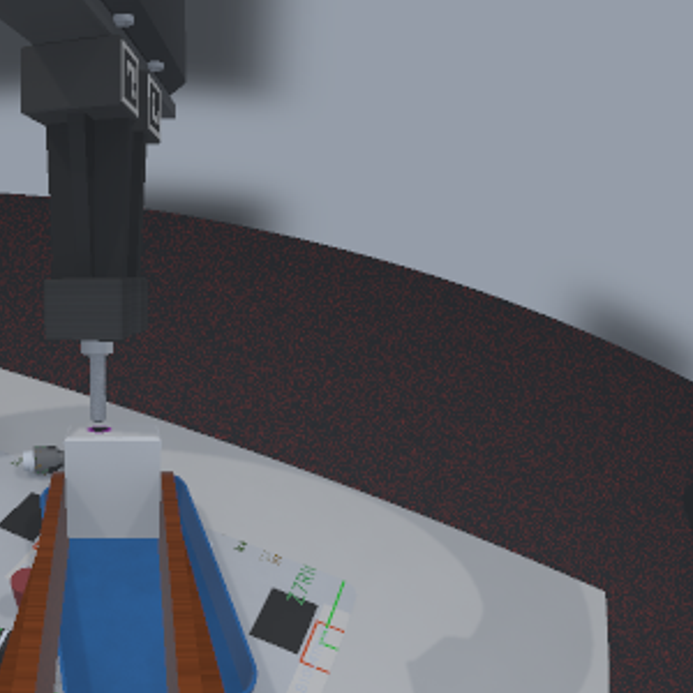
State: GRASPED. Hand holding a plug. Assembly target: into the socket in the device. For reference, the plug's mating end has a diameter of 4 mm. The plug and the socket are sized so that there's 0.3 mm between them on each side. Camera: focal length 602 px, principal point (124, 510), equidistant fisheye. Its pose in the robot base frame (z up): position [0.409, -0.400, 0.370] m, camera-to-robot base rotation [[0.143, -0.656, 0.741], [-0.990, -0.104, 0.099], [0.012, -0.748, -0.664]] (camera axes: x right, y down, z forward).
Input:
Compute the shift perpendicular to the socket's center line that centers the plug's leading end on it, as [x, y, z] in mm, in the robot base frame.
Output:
[-1.3, -0.6, 0.5]
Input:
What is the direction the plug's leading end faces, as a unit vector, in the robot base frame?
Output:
[-0.32, -0.06, -0.95]
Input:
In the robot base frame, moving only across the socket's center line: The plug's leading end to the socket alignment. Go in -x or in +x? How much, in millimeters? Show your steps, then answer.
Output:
Move right ≈ 0.3 mm, along [0.18, -0.98, 0.00]
Move away from the camera ≈ -1.4 mm, along [0.93, 0.17, -0.33]
x: 0.3 × 0.18 + -1.4 × 0.93 = -1.2 mm
=> -x, 1.2 mm
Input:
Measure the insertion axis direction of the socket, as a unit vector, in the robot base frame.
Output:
[-0.32, -0.06, -0.95]
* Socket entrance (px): (99, 429)
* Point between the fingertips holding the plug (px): (99, 334)
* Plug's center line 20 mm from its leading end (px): (97, 344)
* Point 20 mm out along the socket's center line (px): (98, 352)
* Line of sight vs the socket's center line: 75 degrees
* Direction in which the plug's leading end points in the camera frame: [0.00, 0.92, 0.38]
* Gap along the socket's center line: 1.9 mm
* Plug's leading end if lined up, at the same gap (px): (99, 422)
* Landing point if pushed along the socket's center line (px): (98, 428)
